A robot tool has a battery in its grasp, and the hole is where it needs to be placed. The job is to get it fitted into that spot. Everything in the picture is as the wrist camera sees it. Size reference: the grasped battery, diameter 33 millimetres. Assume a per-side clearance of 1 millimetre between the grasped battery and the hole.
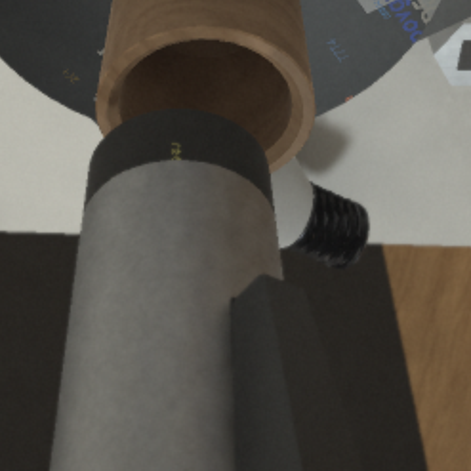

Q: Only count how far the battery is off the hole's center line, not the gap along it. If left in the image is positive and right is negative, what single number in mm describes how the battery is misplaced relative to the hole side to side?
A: +4.6 mm
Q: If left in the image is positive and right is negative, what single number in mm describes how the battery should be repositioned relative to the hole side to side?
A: -4.6 mm
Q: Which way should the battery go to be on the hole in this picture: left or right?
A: right
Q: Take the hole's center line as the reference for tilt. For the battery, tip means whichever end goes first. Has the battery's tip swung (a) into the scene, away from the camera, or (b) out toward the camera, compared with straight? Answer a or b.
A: a
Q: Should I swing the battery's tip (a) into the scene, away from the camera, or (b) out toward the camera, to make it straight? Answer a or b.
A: b
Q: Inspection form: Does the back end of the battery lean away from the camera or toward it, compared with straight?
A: The back end leans 2° toward the camera.
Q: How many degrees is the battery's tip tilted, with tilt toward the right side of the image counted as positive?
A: -2°
